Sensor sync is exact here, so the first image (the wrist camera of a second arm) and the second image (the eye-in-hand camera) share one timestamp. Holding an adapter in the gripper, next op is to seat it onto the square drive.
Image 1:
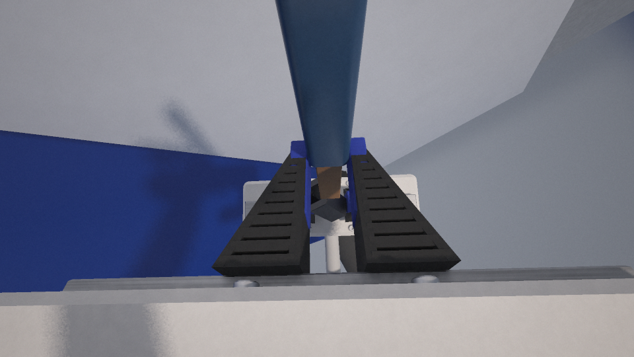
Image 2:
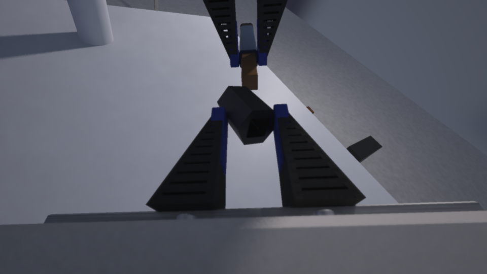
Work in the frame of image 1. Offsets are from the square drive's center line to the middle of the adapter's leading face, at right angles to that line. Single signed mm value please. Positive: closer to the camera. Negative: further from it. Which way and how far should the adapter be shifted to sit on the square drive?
4

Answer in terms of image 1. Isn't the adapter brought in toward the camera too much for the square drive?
No

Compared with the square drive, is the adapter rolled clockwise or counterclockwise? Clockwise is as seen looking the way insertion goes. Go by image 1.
clockwise

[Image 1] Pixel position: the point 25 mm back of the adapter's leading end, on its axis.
x=333, y=205

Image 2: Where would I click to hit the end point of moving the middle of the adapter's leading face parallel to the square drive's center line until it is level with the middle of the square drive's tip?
x=235, y=88

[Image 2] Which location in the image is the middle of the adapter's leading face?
x=234, y=101

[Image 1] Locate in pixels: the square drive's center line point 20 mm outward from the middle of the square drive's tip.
x=330, y=201

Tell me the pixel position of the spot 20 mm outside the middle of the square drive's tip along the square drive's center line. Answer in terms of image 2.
x=250, y=100

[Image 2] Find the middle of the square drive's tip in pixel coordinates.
x=249, y=82

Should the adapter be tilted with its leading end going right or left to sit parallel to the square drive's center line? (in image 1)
right

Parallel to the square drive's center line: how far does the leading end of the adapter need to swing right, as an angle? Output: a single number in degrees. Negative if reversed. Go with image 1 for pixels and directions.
25

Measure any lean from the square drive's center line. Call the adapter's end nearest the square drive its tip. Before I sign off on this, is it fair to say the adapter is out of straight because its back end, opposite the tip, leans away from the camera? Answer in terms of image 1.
No

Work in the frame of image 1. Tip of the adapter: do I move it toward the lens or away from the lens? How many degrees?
Toward the lens, 4°

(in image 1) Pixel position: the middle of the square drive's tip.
x=329, y=189

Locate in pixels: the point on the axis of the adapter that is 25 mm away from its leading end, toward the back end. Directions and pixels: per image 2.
x=256, y=125

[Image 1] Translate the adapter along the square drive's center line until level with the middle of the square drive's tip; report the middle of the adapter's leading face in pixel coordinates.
x=311, y=184

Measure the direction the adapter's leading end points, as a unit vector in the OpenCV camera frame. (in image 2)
[-0.42, -0.56, 0.71]

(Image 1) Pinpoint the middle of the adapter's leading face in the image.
x=314, y=194

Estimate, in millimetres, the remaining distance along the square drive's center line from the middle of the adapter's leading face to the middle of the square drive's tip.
15 mm

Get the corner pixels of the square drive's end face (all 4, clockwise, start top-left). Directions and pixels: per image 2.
x=241, y=75, x=257, y=74, x=258, y=89, x=242, y=90

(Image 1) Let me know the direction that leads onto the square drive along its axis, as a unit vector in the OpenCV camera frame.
[-0.06, -0.39, -0.92]
